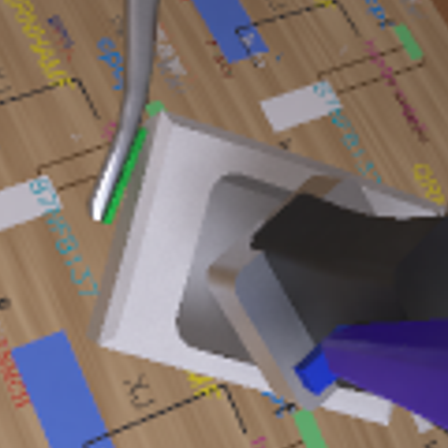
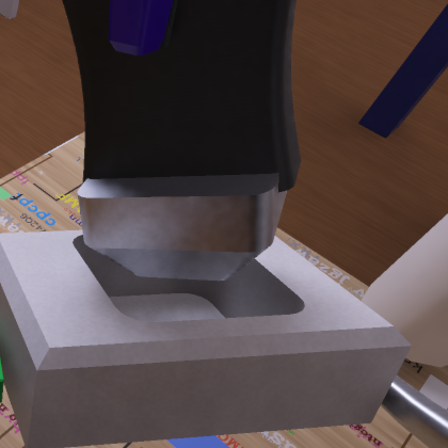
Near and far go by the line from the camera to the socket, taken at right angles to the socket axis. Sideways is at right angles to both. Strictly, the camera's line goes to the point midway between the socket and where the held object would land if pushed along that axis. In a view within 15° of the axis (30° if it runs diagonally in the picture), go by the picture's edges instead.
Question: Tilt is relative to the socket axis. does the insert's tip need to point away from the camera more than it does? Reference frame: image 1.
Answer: yes
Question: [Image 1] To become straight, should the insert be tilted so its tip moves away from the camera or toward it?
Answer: It should be tilted so its tip moves away from the camera.
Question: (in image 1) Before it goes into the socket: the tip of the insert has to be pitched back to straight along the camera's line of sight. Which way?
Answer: Away from the lens
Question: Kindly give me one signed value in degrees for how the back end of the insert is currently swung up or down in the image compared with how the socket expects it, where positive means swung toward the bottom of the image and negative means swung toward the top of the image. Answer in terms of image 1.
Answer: +5°
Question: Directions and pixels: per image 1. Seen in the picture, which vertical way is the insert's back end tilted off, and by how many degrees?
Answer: Down, 5°
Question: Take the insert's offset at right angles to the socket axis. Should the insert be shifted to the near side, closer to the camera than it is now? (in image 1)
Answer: No
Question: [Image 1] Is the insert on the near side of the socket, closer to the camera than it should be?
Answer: Yes
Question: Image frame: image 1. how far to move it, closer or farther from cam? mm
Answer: farther, 1.4 mm
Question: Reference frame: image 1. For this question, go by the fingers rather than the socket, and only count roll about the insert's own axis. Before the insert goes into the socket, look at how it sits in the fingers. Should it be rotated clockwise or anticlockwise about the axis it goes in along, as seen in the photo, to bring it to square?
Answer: It should be rotated clockwise.
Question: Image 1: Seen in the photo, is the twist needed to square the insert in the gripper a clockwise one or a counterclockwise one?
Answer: It's a clockwise twist.
